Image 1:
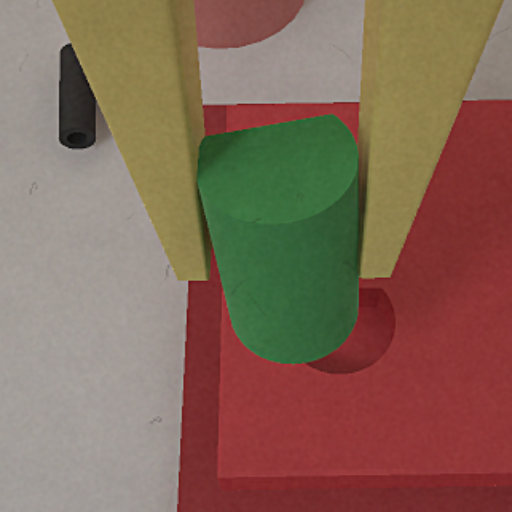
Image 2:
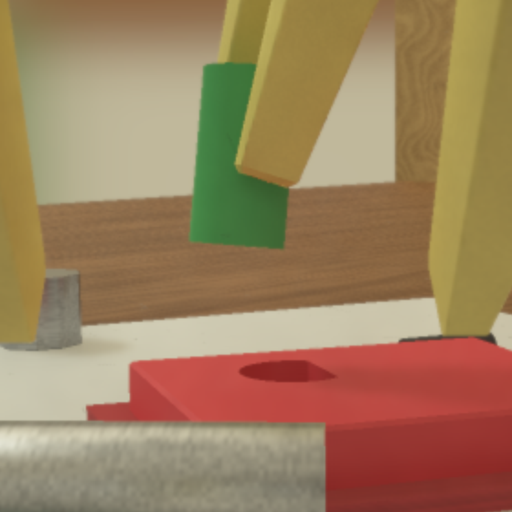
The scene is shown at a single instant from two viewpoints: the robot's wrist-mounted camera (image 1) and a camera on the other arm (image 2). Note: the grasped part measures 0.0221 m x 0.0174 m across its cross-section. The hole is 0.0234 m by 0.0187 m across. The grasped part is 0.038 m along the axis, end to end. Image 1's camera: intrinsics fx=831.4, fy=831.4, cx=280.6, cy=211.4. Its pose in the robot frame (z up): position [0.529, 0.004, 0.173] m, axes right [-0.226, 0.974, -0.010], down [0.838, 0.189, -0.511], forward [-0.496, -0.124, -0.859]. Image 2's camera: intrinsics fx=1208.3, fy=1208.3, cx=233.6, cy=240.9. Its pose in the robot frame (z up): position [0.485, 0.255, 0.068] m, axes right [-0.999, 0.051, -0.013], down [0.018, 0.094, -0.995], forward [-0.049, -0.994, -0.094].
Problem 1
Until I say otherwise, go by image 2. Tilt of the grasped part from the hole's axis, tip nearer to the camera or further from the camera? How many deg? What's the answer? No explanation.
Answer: 6° nearer
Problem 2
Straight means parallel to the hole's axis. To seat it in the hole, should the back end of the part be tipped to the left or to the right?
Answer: left
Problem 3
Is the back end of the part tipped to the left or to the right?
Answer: right
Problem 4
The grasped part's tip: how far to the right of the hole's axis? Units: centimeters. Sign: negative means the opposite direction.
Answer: -1.1
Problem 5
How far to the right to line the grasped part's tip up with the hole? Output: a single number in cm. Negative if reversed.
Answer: 1.1
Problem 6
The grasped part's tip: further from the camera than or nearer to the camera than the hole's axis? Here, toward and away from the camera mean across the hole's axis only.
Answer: Further
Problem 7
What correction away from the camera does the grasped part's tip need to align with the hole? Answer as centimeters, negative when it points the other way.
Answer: -0.6
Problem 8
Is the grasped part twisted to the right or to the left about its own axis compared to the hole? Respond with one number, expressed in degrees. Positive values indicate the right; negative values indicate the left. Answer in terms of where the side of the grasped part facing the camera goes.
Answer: 9
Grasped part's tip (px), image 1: (293, 305)
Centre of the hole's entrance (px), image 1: (338, 319)
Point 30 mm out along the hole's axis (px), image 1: (346, 249)
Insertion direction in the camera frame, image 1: [0.01, 0.51, 0.86]
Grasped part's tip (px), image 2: (239, 245)
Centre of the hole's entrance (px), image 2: (292, 370)
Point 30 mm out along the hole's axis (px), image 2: (291, 232)
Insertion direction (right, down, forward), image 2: [0.01, 1.00, 0.09]
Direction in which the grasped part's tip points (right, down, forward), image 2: [-0.08, 1.00, 0.00]
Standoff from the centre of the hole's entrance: 2.7 cm
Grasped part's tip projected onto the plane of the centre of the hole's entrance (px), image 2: (240, 365)
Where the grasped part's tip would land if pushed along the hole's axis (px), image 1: (293, 361)
